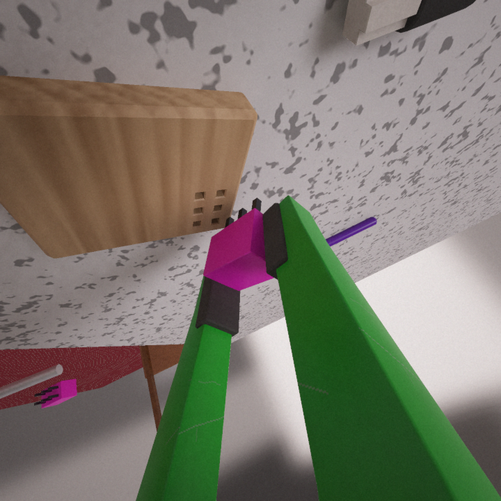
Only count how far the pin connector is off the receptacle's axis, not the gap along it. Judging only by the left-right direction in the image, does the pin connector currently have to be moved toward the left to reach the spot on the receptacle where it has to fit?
Yes
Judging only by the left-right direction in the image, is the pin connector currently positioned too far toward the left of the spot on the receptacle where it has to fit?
No
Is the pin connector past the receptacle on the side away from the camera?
Yes
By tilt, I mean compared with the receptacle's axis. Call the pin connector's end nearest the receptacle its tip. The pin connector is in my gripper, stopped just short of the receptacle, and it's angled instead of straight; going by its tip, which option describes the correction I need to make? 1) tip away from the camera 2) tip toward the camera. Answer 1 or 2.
2
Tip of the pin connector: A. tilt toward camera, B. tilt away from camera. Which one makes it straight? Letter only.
A
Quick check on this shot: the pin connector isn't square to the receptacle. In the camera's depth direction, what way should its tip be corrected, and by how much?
Toward the camera, 12°
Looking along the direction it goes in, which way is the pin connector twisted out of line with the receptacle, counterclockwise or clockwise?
It's twisted 29° clockwise out of line.
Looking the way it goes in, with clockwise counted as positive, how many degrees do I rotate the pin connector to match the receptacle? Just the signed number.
-29
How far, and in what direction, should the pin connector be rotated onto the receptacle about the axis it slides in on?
29 degrees counterclockwise
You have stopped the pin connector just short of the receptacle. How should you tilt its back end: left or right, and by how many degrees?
Right, 26°
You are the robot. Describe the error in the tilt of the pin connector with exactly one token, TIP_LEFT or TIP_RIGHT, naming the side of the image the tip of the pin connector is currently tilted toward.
TIP_RIGHT
